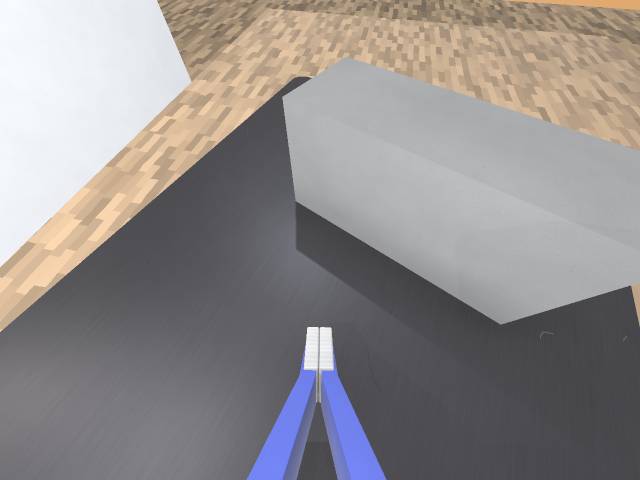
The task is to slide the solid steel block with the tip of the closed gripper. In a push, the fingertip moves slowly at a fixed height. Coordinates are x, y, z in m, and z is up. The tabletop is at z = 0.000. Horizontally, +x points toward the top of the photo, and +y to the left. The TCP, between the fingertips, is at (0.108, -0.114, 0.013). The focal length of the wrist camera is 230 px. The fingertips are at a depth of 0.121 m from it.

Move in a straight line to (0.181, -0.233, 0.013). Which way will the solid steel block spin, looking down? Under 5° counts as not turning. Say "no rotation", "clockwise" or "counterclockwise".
counterclockwise

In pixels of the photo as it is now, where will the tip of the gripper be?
(490, 228)

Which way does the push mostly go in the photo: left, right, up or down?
right

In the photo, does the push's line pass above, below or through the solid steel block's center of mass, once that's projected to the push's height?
Below it
